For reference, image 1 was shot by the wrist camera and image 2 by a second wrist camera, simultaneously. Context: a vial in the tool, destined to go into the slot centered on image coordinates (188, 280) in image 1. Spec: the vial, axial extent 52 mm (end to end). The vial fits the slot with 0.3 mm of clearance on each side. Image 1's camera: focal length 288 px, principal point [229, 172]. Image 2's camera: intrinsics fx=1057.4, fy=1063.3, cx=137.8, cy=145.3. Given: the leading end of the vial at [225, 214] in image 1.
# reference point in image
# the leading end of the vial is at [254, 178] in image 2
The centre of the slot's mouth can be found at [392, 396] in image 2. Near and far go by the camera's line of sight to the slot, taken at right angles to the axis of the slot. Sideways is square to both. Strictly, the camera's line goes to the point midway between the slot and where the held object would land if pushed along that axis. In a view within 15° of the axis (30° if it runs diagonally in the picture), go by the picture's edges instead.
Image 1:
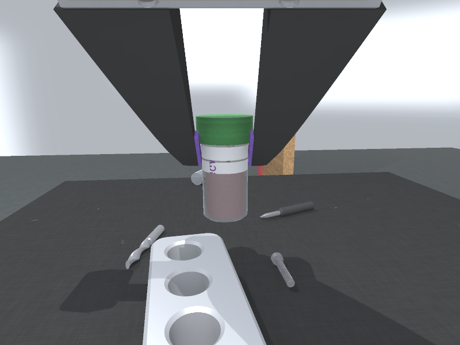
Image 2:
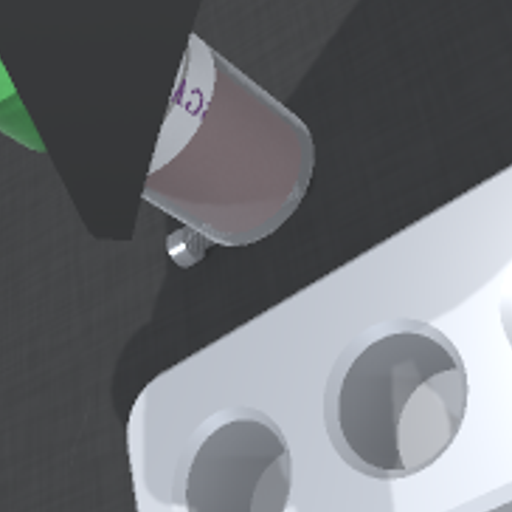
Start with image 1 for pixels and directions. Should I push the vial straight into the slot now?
Not yet. Move the vial 21 mm left and 5 mm to the far side. Then push it straight in.
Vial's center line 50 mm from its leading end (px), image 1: [224, 119]
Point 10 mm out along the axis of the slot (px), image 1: [188, 265]
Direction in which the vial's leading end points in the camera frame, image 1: [0.01, 0.97, 0.25]
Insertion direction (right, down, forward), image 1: [0.00, 0.97, 0.25]
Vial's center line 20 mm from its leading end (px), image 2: [173, 121]
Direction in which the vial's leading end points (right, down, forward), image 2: [0.66, 0.43, 0.62]
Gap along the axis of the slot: 43 mm
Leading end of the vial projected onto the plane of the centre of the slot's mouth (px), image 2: [394, 277]
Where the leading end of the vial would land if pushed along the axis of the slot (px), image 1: [225, 284]
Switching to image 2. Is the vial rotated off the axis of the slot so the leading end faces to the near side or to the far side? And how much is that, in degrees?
0°
